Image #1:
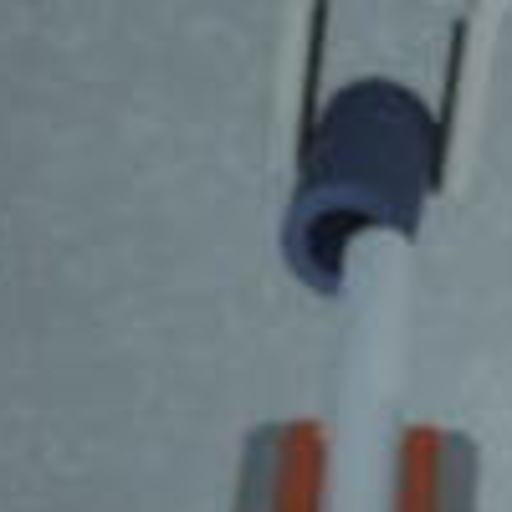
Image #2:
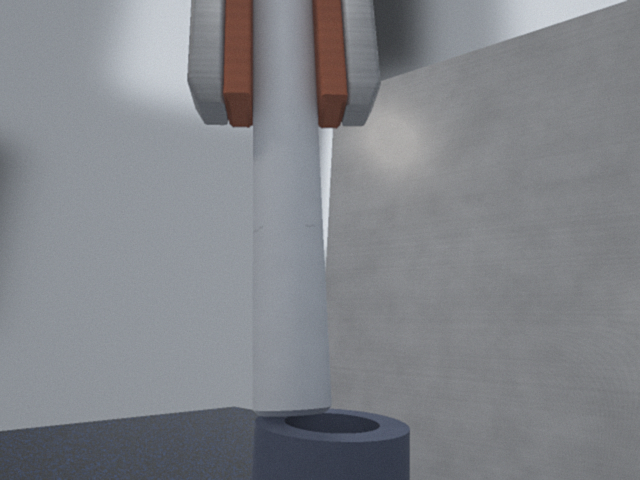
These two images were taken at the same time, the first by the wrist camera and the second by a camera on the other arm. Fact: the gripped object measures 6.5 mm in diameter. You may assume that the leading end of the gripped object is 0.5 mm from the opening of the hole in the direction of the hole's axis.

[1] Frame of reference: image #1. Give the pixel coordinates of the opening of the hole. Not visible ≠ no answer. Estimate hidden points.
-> (346, 244)
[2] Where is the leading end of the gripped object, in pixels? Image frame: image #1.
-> (380, 253)
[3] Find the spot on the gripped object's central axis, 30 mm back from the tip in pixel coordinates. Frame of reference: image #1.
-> (360, 487)
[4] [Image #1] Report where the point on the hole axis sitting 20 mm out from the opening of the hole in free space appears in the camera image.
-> (310, 367)
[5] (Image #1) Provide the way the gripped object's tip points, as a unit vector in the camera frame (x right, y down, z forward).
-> [0.03, -0.68, 0.73]
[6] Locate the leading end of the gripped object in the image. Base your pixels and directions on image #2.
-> (292, 413)
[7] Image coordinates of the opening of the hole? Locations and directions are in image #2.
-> (332, 422)
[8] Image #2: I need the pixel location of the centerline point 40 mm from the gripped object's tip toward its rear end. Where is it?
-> (283, 18)
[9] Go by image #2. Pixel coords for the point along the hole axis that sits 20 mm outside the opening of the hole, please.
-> (340, 186)
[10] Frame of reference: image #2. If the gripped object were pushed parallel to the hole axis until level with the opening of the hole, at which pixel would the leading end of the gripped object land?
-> (292, 420)
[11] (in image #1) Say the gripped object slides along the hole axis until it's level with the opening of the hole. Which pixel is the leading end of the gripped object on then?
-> (381, 251)
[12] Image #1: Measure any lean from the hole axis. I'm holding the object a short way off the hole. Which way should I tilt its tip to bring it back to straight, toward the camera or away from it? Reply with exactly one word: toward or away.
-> away
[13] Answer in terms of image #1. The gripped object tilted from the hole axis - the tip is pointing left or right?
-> left
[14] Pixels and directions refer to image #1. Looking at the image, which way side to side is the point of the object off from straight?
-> Left
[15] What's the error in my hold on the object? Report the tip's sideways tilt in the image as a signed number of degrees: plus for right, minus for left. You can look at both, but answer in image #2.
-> 5°
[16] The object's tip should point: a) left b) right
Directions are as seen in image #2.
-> a
